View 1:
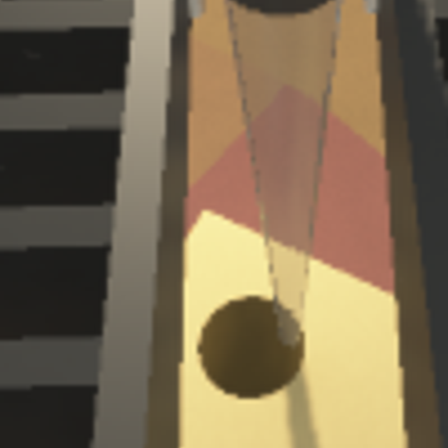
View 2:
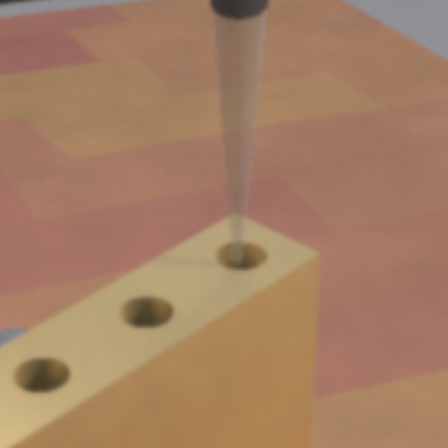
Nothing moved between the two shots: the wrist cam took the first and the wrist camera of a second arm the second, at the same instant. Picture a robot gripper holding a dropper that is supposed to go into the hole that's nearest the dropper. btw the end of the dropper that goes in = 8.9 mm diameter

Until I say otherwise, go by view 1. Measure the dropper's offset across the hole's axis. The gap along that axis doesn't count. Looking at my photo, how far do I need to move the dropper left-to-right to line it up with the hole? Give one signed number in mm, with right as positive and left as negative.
-4 mm
